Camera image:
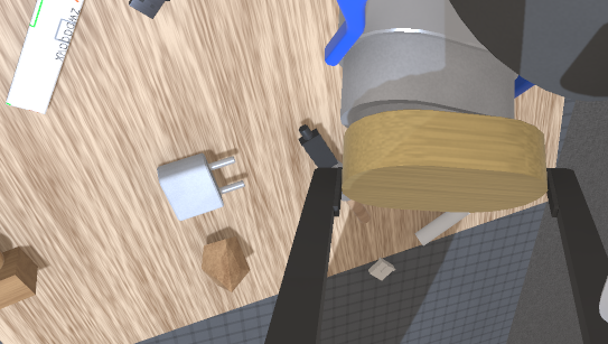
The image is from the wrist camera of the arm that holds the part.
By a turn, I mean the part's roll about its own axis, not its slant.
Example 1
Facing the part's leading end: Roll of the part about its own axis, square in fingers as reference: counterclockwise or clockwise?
Counterclockwise
